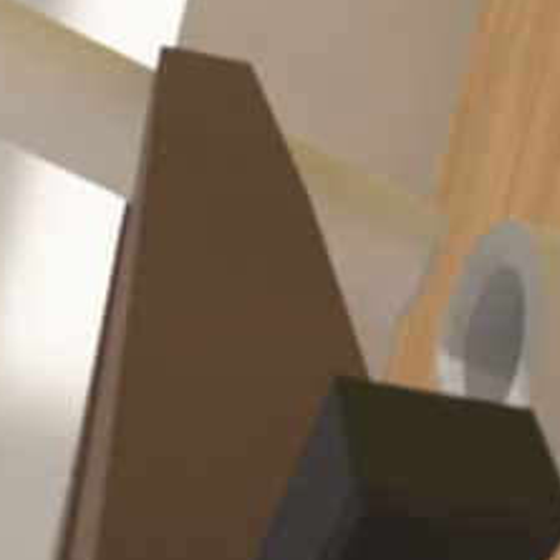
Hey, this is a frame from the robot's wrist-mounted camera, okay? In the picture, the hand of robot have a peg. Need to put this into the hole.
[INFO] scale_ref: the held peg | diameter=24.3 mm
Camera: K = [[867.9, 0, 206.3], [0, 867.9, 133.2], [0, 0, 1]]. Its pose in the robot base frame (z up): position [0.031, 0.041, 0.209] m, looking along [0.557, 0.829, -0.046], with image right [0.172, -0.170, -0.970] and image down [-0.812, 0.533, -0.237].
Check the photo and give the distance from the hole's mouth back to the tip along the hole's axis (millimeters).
9.3
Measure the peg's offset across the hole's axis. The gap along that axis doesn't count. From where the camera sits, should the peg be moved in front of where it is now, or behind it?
in front
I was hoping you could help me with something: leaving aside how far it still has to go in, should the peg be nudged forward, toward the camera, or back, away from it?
forward
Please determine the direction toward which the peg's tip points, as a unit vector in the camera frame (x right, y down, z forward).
[0.90, 0.44, -0.04]
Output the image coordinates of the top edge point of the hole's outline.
(497, 264)
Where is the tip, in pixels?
(417, 271)
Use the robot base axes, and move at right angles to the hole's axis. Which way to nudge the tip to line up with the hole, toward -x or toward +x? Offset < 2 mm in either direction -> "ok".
-x
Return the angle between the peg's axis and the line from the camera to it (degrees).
76
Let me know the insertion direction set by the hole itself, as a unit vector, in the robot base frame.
[0.00, 0.00, -1.00]
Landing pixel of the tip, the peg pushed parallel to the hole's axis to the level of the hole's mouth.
(466, 283)
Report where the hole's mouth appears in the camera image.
(483, 339)
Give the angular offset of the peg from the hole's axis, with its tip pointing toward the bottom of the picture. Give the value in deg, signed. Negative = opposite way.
+13
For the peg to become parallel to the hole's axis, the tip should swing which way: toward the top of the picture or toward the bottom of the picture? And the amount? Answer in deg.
13° up
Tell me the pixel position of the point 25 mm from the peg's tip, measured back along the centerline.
(294, 210)
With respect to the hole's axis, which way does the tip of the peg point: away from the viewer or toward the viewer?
toward
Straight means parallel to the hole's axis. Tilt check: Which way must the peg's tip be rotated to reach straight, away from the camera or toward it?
The tip must be rotated 4° away from the camera.
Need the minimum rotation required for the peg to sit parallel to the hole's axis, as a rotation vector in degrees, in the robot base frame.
[-3, -13, 0]
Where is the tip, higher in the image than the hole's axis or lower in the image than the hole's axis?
higher
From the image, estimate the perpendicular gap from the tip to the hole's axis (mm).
15.1
